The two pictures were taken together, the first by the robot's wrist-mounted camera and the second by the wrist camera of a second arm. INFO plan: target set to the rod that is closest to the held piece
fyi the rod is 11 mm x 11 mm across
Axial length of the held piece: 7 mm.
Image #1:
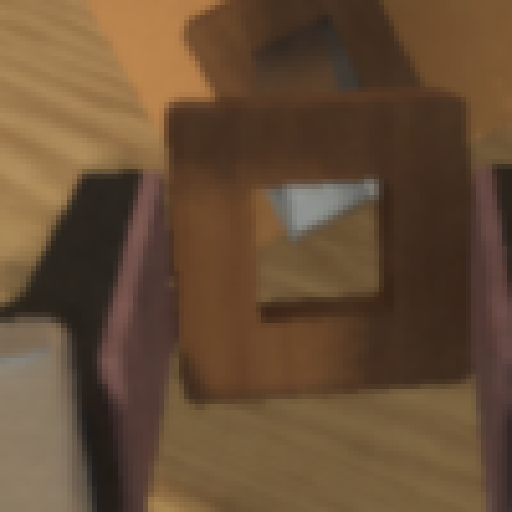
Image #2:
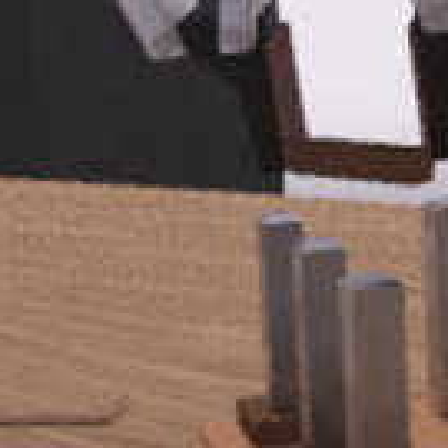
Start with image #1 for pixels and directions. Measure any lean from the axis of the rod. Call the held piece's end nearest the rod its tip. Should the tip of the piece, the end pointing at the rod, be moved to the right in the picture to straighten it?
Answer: Yes
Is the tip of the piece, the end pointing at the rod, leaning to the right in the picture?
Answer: No
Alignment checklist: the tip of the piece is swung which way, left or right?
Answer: left
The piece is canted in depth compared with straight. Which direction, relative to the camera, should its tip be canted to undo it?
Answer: Toward the camera
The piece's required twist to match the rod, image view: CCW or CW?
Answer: CCW
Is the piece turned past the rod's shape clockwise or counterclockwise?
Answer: clockwise
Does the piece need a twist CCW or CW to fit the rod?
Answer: It needs a 26° twist CCW.
